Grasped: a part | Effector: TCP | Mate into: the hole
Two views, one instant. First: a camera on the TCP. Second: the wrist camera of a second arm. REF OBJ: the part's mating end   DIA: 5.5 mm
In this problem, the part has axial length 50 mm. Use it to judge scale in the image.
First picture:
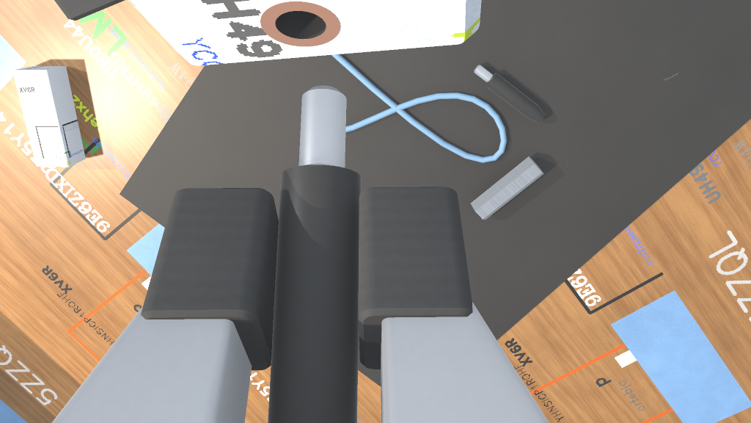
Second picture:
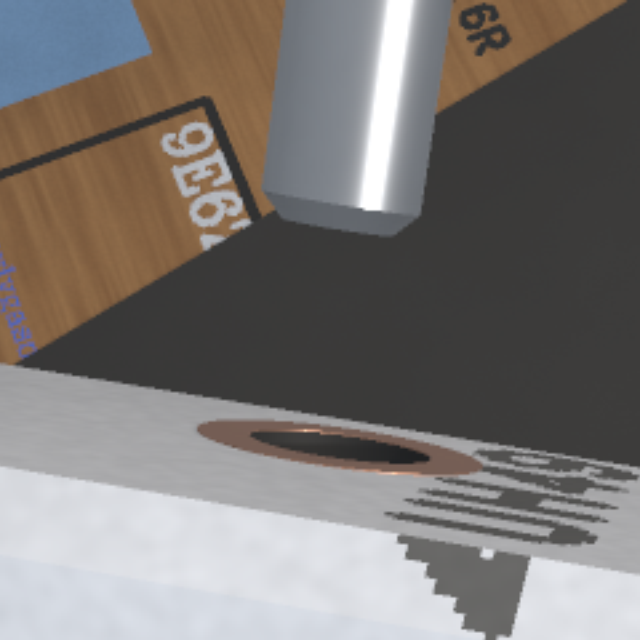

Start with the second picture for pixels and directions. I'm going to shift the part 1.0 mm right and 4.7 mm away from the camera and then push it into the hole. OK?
No. That move goes the wrong way. Move the part 1.0 mm right and 4.7 mm towards the camera. Then slide it straight in.
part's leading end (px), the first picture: [324, 92]
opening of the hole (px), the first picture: [300, 25]
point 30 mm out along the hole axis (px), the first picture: [294, 275]
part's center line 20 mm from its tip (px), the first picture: [318, 252]
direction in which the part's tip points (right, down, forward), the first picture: [0.01, -0.97, 0.24]
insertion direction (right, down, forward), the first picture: [-0.01, -0.97, 0.24]
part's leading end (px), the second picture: [337, 227]
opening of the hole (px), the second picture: [340, 447]
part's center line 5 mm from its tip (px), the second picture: [358, 75]
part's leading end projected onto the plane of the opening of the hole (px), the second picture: [313, 425]
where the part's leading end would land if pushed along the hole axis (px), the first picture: [325, 43]
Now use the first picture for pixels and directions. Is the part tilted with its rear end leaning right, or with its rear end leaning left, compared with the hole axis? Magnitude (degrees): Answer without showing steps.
1° left
